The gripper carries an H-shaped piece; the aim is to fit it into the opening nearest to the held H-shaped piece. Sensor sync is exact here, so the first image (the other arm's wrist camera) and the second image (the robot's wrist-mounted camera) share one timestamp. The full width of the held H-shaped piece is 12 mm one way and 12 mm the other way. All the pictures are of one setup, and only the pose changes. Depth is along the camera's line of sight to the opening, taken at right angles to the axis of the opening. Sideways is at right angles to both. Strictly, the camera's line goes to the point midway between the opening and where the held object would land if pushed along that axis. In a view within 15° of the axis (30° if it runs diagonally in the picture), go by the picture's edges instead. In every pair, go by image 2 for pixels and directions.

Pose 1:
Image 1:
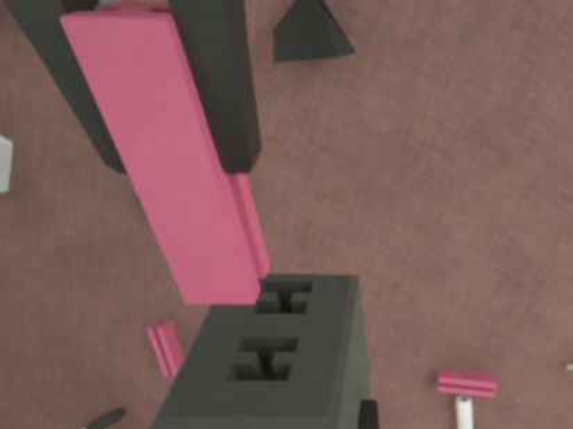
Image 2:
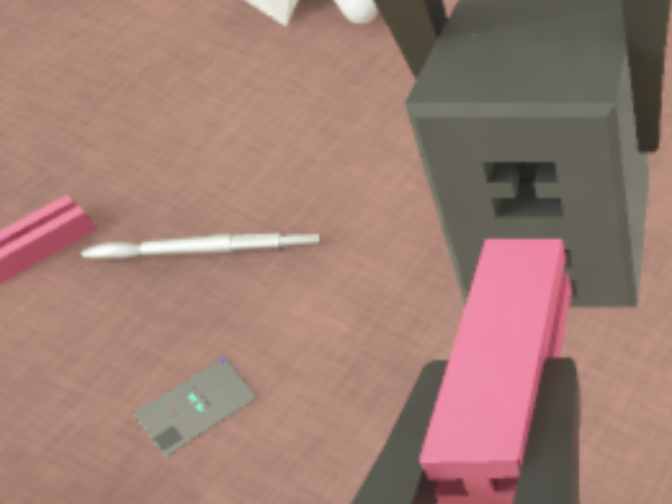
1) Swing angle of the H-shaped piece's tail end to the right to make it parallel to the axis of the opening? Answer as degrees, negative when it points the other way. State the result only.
0

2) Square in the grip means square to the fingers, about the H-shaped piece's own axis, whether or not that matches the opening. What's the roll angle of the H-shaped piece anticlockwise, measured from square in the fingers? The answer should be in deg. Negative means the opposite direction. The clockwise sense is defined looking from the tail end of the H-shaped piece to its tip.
0

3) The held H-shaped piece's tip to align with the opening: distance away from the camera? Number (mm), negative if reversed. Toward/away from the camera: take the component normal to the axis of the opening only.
-2

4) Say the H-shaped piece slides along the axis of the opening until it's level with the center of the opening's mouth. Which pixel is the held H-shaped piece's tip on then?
x=544, y=204

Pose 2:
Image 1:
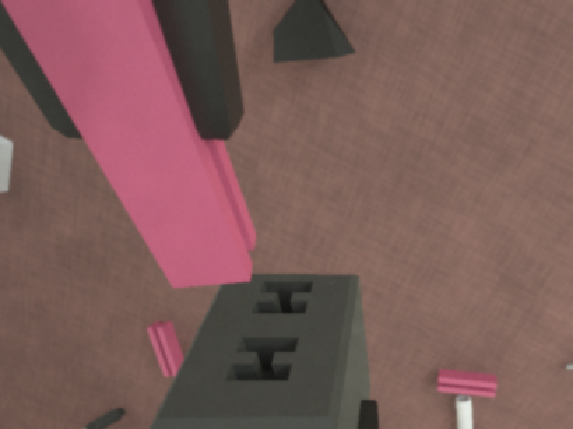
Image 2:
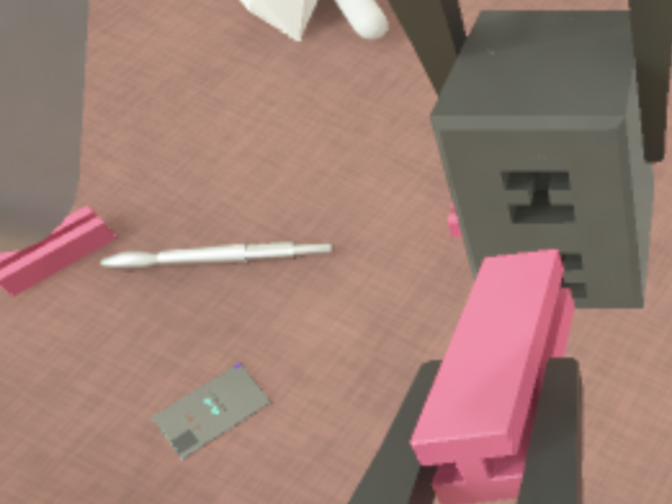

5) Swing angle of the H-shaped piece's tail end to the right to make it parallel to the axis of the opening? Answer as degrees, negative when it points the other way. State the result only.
2

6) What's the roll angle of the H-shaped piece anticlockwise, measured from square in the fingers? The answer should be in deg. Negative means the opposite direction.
7

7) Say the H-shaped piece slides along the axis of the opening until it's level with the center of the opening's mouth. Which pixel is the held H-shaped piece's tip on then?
x=551, y=197
